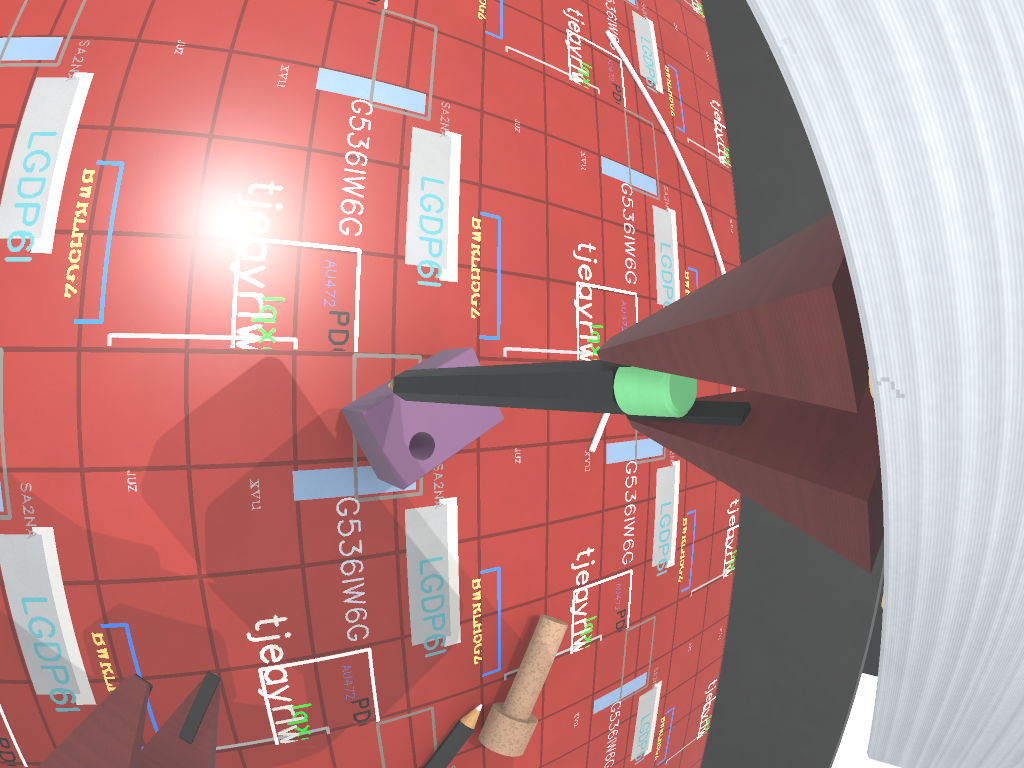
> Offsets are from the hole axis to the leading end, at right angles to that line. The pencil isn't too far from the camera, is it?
No, it isn't.
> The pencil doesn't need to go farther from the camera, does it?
Yes, it does.
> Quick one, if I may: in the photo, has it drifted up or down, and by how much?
Up, 22.1 mm
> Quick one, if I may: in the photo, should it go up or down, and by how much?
Down, 22.1 mm
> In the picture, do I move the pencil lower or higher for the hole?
Move it lower in the picture.
